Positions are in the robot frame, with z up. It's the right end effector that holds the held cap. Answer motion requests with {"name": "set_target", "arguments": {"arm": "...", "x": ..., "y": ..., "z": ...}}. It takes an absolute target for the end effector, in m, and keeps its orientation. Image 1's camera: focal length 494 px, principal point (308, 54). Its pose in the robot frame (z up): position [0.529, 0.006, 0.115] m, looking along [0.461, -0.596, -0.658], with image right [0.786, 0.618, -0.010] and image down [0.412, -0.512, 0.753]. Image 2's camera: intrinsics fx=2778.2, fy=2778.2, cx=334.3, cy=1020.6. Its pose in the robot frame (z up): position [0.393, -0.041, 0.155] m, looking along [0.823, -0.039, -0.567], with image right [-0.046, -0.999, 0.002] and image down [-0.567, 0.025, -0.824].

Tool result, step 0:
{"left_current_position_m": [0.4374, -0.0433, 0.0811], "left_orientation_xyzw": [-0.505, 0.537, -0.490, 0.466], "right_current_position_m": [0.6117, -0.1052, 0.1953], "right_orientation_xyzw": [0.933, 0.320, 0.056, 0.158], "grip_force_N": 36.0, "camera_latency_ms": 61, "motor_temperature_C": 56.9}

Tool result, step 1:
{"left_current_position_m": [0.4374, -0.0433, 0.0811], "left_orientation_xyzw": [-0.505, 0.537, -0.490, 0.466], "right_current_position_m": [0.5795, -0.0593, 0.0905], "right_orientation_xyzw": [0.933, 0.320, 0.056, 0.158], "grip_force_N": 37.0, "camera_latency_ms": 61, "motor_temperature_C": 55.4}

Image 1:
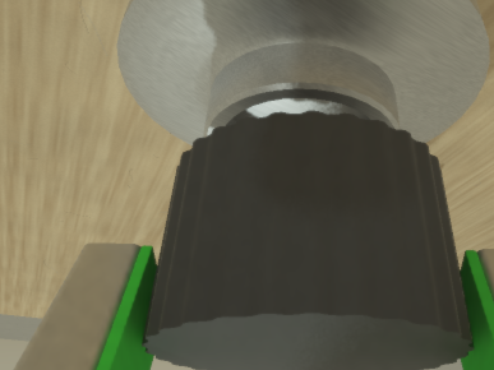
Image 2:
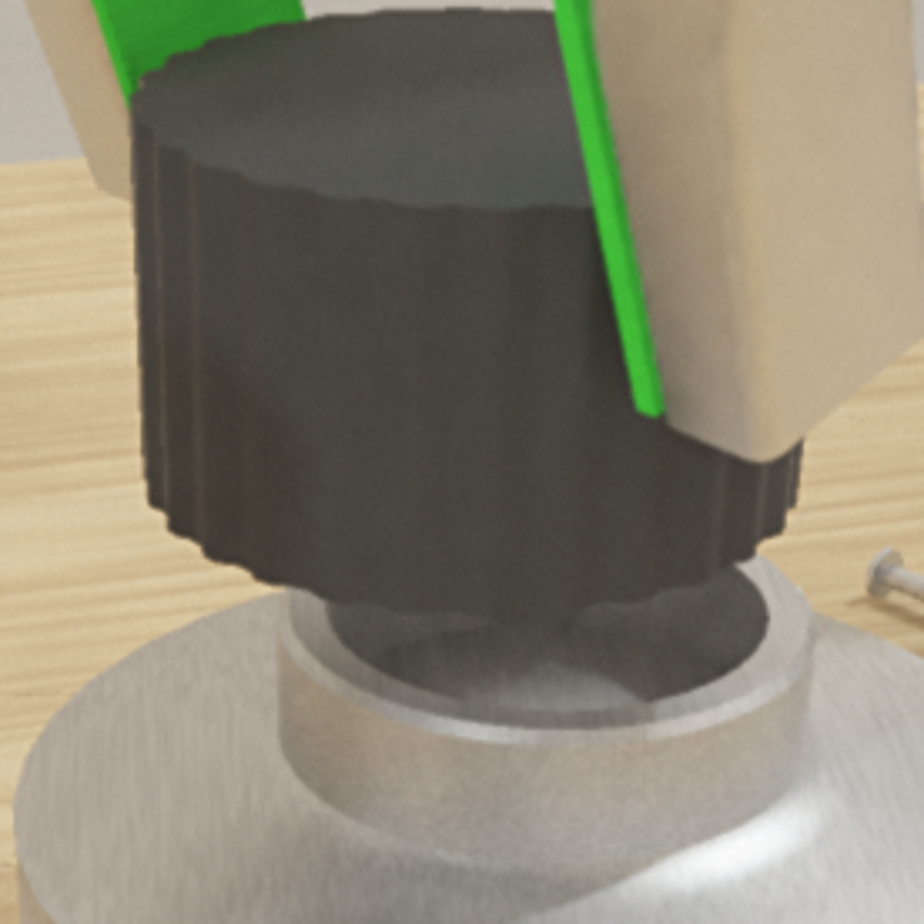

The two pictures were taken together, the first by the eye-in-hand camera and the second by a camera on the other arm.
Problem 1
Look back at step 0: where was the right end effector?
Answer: [0.6117, -0.1052, 0.1953]
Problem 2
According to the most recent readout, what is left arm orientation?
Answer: [-0.505, 0.537, -0.490, 0.466]
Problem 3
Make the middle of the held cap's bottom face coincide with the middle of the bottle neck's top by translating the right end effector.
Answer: {"name": "set_target", "arguments": {"arm": "right", "x": 0.5826, "y": -0.0658, "z": 0.0784}}
